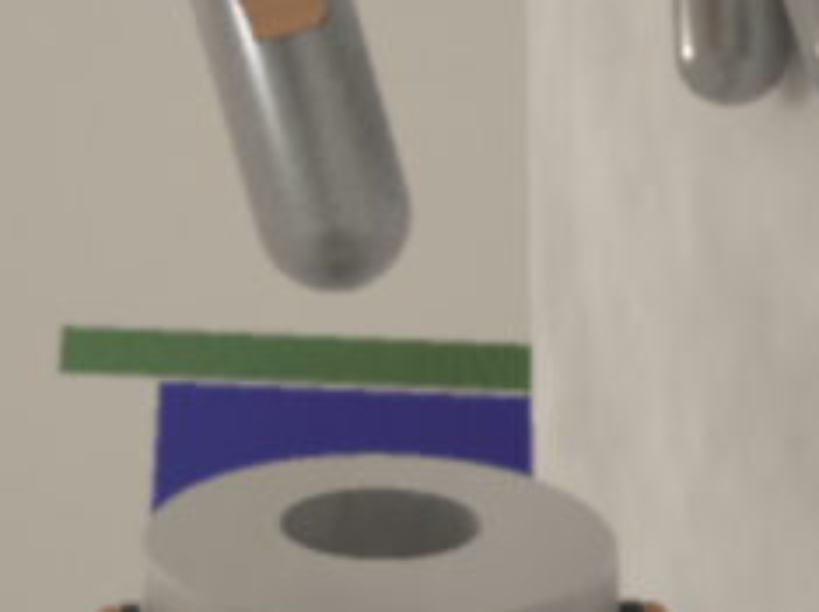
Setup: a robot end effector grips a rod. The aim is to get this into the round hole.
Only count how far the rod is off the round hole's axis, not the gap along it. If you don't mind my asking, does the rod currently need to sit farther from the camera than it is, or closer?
closer

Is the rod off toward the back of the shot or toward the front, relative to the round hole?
Toward the back

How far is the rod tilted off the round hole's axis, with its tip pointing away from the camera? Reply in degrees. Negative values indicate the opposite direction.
0

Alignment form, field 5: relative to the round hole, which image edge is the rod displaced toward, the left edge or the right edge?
Left edge

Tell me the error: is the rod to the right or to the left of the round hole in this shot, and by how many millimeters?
To the left, 2.3 millimeters

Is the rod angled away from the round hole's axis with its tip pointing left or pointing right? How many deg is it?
right, 15°

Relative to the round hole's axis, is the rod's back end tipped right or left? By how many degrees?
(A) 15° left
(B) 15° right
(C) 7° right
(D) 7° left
A
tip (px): (354, 287)
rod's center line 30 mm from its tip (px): (288, 58)
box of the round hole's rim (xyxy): [279, 488, 481, 560]
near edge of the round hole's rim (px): (381, 560)
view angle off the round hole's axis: 70°
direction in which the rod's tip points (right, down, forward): [0.28, 0.96, 0.00]
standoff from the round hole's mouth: 24.7 mm
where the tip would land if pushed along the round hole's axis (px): (359, 482)
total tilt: 15°
